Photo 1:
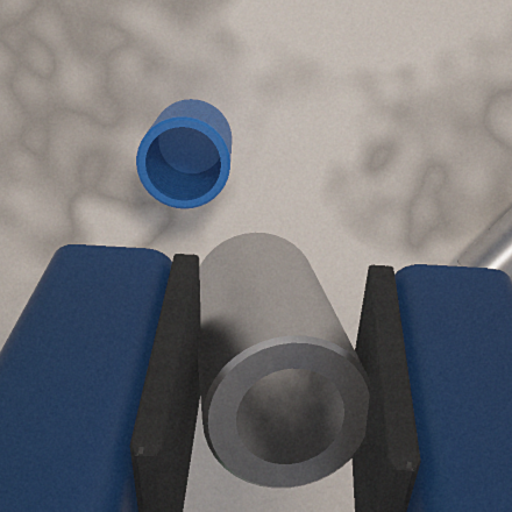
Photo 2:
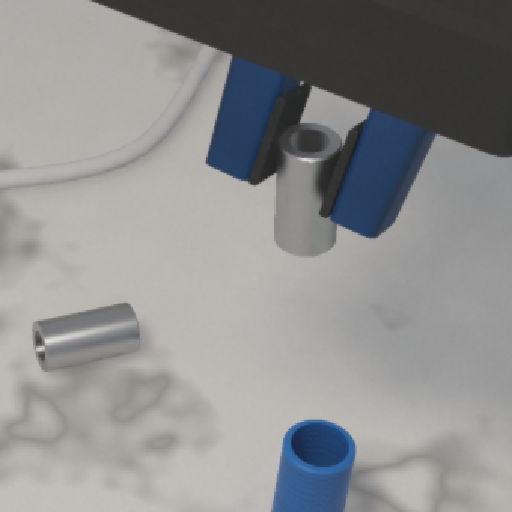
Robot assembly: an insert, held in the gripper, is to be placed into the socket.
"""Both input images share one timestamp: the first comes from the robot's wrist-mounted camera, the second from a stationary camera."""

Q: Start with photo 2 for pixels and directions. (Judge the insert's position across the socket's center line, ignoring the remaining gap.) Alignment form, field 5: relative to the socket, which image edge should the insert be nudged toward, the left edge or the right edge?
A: Right edge
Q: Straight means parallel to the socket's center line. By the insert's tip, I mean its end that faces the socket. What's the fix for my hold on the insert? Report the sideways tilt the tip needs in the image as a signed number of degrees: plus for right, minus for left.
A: -5°
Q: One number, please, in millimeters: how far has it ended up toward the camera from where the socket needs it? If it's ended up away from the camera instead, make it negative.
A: -3.5 mm
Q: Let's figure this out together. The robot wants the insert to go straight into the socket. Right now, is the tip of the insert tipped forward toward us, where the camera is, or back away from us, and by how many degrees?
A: Forward toward us, 2 degrees.
